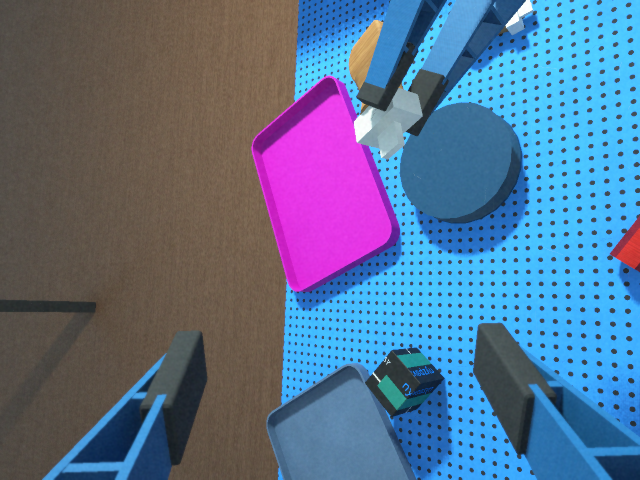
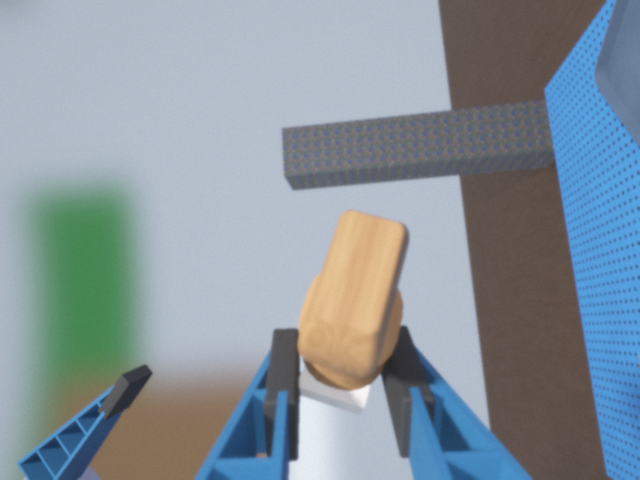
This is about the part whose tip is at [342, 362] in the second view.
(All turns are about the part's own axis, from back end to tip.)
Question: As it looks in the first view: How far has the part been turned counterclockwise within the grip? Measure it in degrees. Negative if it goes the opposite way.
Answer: 18.9

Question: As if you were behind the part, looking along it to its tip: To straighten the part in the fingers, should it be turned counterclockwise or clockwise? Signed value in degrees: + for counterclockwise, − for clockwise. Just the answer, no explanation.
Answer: 18.9

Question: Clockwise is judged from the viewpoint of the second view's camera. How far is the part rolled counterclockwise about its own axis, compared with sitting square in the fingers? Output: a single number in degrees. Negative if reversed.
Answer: -18.9

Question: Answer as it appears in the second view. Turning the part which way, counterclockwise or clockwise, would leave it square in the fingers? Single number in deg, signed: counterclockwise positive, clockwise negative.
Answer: 18.9
